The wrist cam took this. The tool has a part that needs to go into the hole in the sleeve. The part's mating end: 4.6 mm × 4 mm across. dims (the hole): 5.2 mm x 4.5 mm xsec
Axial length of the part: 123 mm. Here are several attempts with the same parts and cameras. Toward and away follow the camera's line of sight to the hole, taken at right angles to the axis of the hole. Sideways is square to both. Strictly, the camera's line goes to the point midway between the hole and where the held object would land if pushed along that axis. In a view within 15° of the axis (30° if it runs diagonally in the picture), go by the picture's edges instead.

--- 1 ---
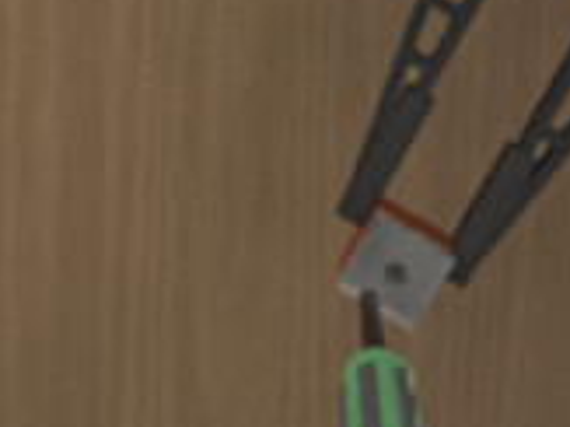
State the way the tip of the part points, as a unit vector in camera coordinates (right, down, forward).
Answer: [0.07, 0.03, 1.00]

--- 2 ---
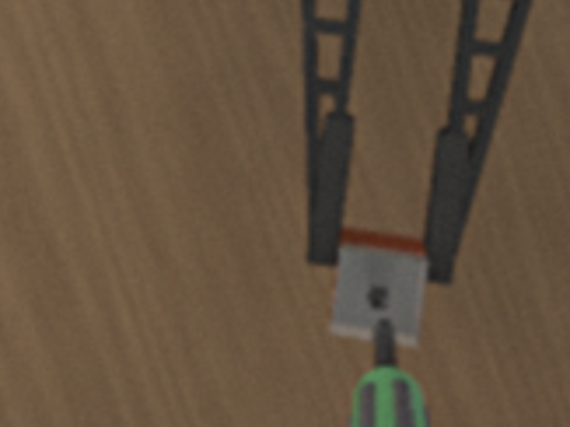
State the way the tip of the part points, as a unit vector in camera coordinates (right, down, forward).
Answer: [0.10, 0.08, 0.99]

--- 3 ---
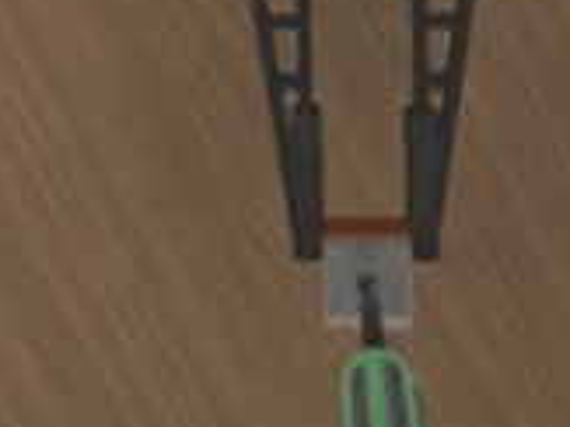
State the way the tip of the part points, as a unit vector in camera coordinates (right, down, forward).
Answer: [0.07, 0.03, 1.00]

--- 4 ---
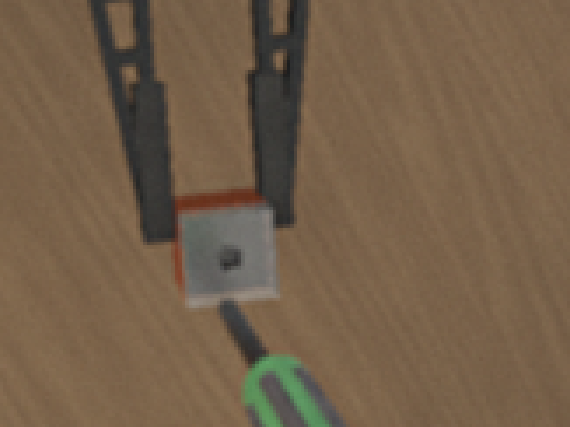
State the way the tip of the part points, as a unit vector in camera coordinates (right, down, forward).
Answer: [-0.20, 0.04, 0.98]

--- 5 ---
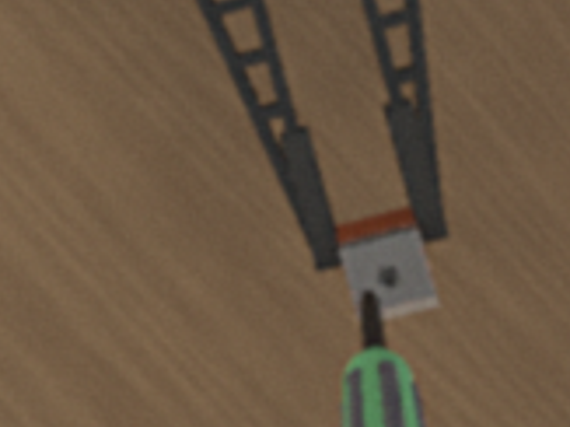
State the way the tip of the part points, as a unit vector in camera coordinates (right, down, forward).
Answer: [0.07, 0.03, 1.00]

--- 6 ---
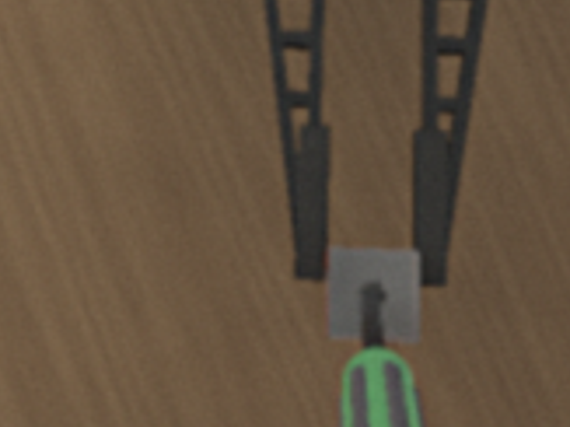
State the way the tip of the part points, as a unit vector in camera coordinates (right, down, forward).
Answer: [0.07, 0.03, 1.00]

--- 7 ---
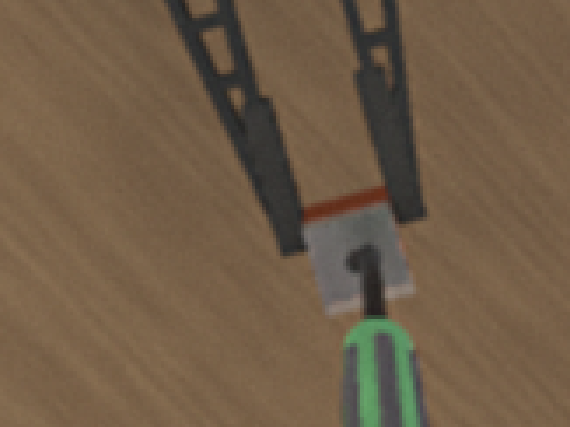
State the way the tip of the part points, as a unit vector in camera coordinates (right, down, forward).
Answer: [0.07, -0.07, 1.00]

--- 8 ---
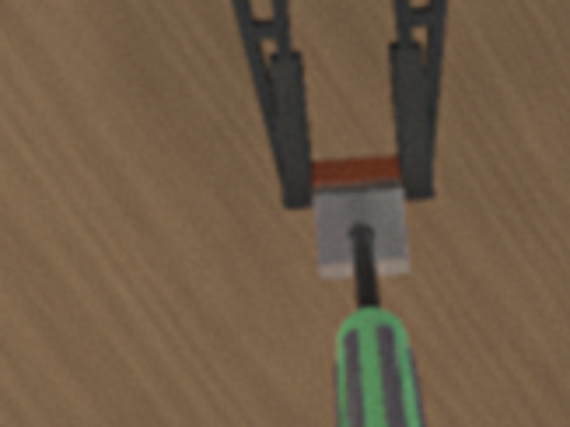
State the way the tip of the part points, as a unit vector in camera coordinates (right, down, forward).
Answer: [0.06, -0.10, 0.99]
